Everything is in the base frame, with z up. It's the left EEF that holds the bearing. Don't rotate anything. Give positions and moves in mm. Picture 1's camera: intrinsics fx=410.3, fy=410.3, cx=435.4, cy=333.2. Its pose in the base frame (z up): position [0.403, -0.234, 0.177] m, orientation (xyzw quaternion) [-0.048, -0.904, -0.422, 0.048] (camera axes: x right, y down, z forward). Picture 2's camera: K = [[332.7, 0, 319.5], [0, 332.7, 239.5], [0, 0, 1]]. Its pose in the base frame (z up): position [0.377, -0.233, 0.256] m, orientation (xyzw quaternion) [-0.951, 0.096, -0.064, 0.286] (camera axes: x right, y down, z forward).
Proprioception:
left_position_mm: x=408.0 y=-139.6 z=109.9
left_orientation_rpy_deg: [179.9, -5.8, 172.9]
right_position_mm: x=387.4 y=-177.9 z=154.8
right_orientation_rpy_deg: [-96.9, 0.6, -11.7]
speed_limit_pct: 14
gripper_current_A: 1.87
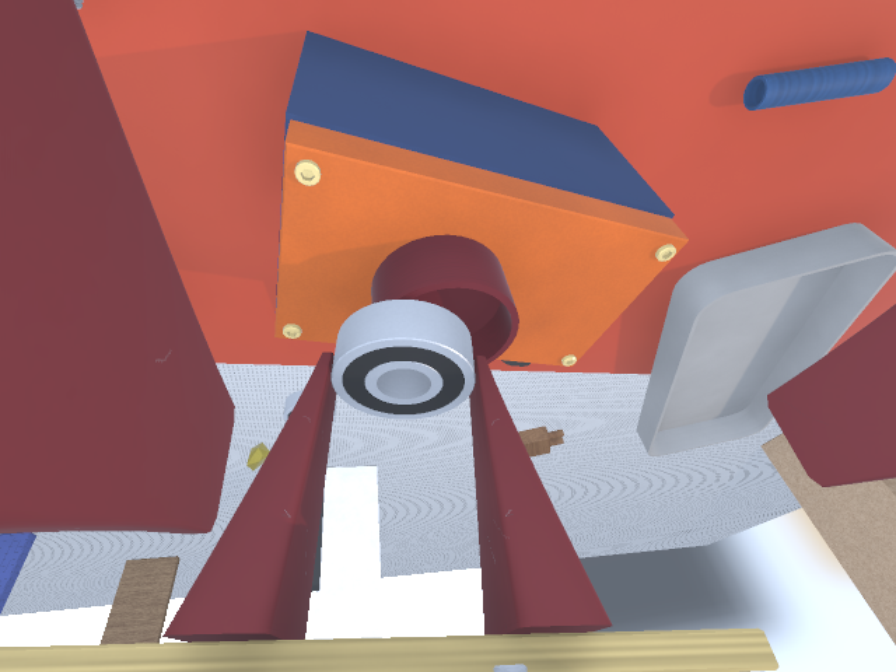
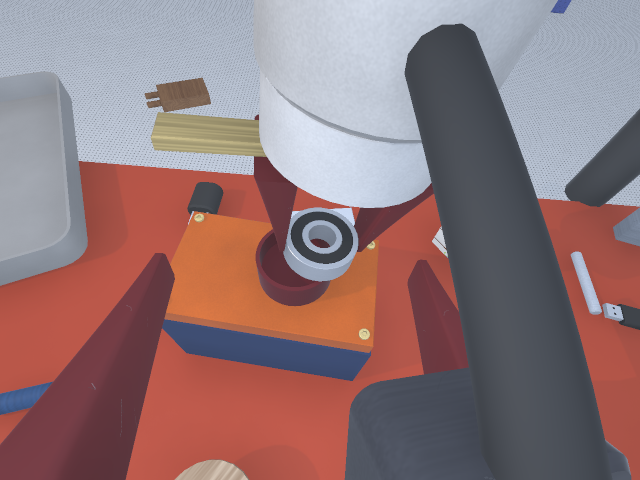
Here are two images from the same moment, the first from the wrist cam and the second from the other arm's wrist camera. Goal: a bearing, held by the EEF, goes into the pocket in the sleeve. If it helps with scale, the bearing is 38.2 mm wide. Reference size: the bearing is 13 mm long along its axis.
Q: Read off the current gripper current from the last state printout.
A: 1.87 A

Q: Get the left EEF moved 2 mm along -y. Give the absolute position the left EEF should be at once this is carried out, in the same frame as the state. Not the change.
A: x=408.0 y=-141.6 z=109.9

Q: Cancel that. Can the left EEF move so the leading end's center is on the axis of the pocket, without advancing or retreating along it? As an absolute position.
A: x=395.6 y=-139.4 z=109.9
